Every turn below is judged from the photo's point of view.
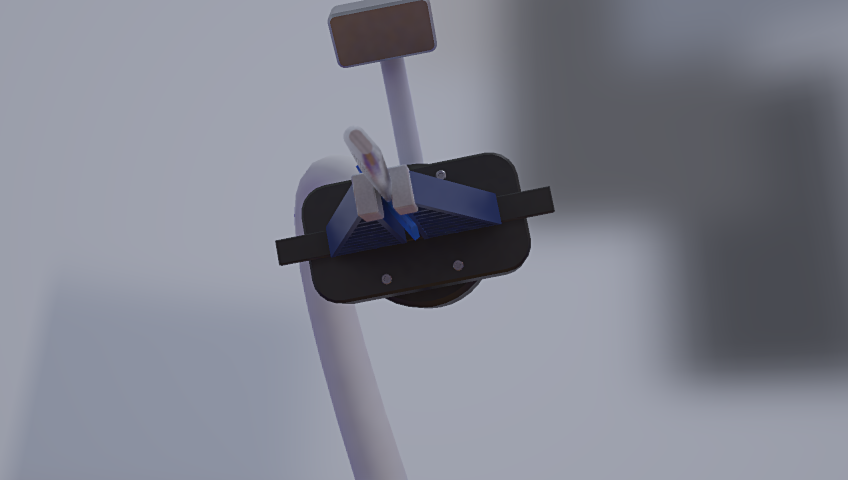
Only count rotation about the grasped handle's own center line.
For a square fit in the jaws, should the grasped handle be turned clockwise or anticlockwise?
Clockwise
